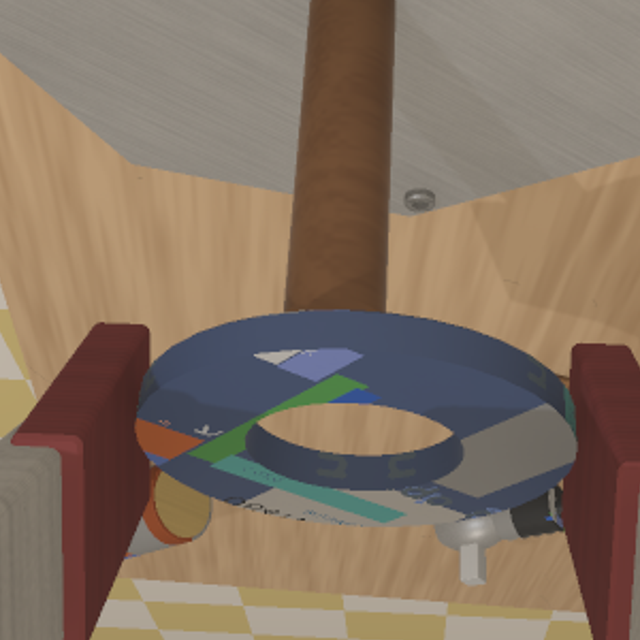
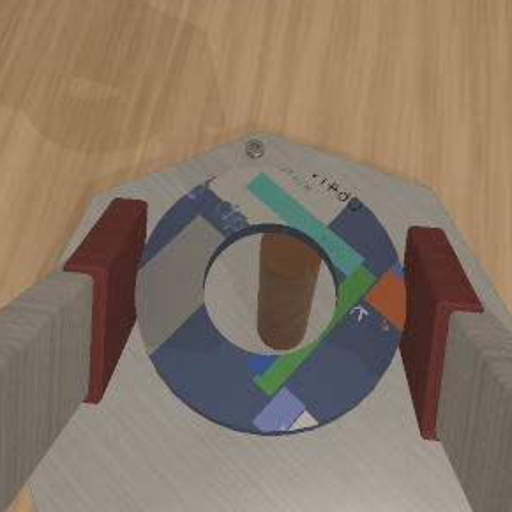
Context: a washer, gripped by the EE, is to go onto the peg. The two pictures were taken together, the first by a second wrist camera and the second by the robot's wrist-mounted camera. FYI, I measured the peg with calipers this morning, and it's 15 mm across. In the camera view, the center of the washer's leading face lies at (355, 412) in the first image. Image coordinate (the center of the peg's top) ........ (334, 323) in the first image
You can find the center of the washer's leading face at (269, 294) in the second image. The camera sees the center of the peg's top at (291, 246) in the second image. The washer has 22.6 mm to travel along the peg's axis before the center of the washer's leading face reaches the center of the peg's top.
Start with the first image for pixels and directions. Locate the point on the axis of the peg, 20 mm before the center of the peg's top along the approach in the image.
(326, 454)
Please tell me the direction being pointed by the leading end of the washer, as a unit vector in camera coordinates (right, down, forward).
[0.06, -0.80, 0.59]
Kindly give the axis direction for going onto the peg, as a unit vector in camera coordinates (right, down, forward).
[0.06, -0.80, 0.59]
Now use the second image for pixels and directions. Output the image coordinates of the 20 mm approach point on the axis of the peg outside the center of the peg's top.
(296, 211)
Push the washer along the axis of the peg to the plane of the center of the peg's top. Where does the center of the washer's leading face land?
(267, 328)
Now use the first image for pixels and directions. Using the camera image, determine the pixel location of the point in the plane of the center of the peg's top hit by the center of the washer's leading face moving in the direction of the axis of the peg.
(362, 254)
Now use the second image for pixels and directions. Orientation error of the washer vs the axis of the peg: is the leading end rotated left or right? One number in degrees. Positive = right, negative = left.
0
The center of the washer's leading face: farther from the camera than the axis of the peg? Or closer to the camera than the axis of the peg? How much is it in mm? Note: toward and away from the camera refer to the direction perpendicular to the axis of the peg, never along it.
closer, 19.8 mm
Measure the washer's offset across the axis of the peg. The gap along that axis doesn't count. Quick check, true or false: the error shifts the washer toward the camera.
True
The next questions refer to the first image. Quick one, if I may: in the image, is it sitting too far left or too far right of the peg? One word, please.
right
